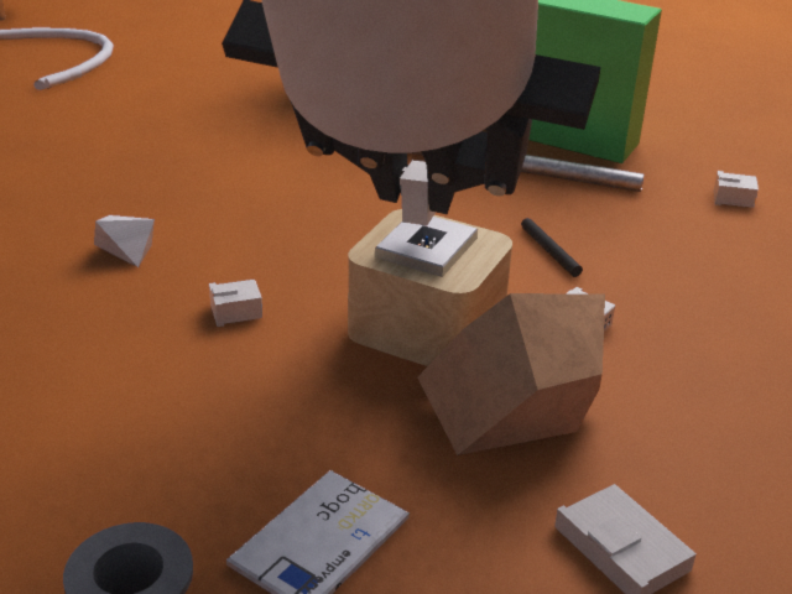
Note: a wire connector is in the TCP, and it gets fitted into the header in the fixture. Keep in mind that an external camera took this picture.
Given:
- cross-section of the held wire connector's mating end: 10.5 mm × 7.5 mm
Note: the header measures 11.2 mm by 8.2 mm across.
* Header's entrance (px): (427,237)
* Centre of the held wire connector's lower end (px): (420,216)
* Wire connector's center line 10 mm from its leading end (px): (420,184)
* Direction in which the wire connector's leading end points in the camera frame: [0.02, 0.85, 0.53]
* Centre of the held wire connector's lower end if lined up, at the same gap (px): (428,211)
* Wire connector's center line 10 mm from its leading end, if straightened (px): (421,184)
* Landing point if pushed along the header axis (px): (418,242)
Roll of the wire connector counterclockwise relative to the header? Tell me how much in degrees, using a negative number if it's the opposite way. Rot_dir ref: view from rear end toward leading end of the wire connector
+9.4
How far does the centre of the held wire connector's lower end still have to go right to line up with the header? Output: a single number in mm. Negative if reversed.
+2.3
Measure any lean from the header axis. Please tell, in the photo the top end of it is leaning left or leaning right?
left
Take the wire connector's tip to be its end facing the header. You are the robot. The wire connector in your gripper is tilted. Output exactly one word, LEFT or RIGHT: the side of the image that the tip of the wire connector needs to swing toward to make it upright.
LEFT
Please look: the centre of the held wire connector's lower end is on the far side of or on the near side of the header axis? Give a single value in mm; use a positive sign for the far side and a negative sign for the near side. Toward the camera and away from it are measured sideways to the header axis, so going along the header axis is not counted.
-3.0
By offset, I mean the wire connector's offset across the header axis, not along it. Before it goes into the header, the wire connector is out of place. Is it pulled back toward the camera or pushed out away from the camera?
Pulled back
